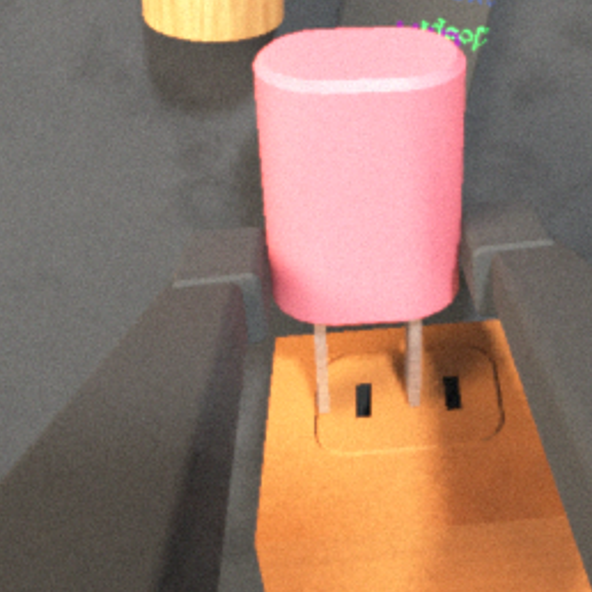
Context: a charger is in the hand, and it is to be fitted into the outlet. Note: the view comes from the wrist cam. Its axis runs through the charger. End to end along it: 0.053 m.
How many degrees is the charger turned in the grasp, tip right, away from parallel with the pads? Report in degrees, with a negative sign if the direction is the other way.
-4
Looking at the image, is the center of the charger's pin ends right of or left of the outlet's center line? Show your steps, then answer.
Tip at (368, 396), outlet at (408, 396)
Gap along the axis ≈ 0.6 mm
Pushed straight in, it lands at (368, 399)
Its miss has a component of 39.5 px left
Scale that way ≈ 7.01 px/mm
Offset = 39.5 / 7.01 = 5.6 mm
Final answer: left
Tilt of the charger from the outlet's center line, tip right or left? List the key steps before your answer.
Tip at (368, 396)
50 mm back along its center line: (361, 76)
If it were straight, that would be at (333, 78)
The difference has a component of 28.1 px right
At about 8.47 px/mm, that's 28.1 / 8.47 = 3.3 mm
Its back end leans asin(3.3 / 50) = 4° that way, so its tip points left
Final answer: left
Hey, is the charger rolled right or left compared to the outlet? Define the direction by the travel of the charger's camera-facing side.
right
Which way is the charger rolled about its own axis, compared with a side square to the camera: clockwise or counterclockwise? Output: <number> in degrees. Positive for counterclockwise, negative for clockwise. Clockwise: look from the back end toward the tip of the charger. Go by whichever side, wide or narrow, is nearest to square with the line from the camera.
+3
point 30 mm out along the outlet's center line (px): (393, 220)
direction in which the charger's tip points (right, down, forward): [-0.02, 0.86, 0.51]
